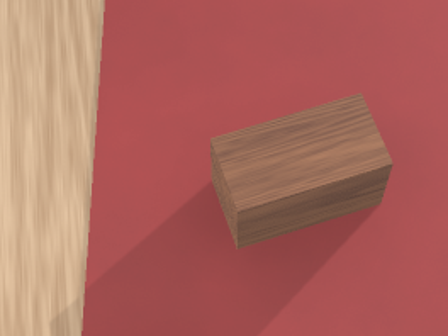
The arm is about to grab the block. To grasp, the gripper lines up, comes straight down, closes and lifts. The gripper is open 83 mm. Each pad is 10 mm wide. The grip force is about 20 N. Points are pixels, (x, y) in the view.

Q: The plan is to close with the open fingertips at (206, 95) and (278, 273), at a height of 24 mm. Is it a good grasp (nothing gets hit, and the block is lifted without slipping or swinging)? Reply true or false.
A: true
